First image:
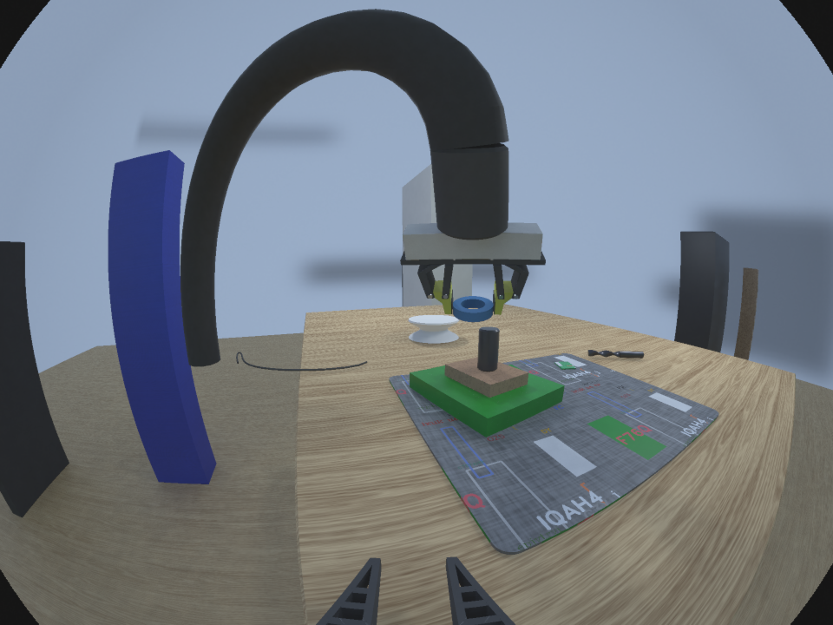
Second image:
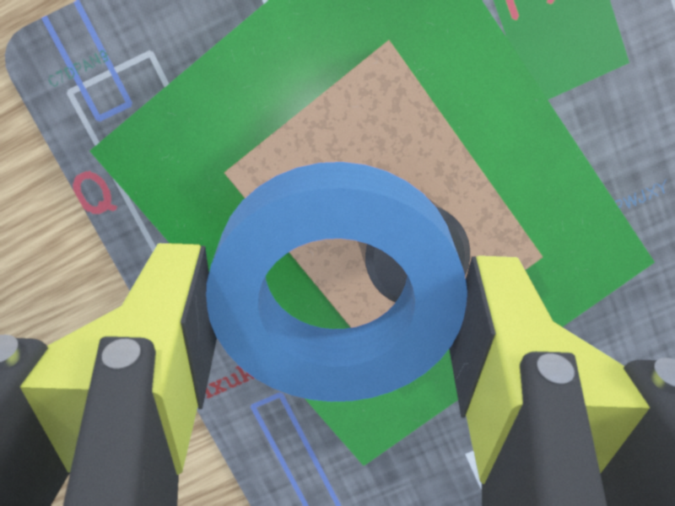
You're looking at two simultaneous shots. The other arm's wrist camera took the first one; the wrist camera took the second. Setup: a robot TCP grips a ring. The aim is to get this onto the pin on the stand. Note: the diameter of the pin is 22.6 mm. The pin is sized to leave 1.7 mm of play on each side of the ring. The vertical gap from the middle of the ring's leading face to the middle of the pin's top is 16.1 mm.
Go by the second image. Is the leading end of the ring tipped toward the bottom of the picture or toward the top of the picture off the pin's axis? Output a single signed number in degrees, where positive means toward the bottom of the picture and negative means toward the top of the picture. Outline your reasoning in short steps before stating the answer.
Leading end at (336,272)
10 mm back along its center line: (336,304)
If it were straight, that would be at (338,288)
The difference has a component of 17.2 px toward the bottom of the picture
At about 5.79 px/mm, that's 17.2 / 5.79 = 3.0 mm
Its back end leans asin(3.0 / 10) = 17° that way, so its leading end points toward the top of the picture
Final answer: -17
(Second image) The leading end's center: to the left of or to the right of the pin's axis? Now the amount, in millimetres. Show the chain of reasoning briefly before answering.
Leading end at (336,272), pin at (419,258)
Gap along the axis ≈ 16.1 mm
Pushed straight on, it lands at (333,252)
Its miss has a component of 85.4 px to the left
Scale that way ≈ 4.76 px/mm
Offset = 85.4 / 4.76 = 17.9 mm
Final answer: Left, 17.9 mm
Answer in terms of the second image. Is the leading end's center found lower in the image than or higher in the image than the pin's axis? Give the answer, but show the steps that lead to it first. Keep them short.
Leading end at (336,272), pin at (419,258)
Gap along the axis ≈ 16.1 mm
Pushed straight on, it lands at (333,252)
Its miss has a component of 6.6 px toward the top of the picture
Scale that way ≈ 4.64 px/mm
Offset = 6.6 / 4.64 = 1.4 mm
Final answer: Higher
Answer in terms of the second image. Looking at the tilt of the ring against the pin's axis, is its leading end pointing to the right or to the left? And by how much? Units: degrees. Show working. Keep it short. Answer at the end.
Leading end at (336,272)
10 mm back along its center line: (336,304)
If it were straight, that would be at (338,288)
The difference has a component of 1.5 px to the left
At about 6.05 px/mm, that's 1.5 / 6.05 = 0.2 mm
Its back end leans asin(0.2 / 10) = 1° that way, so its leading end points to the right
Final answer: Right, 1 degree
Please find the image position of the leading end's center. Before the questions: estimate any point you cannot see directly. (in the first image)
(472,313)
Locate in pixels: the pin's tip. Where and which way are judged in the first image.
(489,328)
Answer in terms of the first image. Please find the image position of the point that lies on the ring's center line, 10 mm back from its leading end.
(473,304)
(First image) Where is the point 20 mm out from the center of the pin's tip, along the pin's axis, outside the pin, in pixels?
(489,309)
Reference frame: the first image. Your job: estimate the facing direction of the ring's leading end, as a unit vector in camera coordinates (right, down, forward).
[0.07, 0.89, 0.45]
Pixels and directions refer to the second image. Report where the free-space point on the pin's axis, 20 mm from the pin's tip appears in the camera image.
(438,285)
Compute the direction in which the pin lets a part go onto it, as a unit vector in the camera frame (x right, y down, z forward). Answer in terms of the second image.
[-0.03, -0.23, 0.97]
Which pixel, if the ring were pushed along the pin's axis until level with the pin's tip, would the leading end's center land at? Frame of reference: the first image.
(472,327)
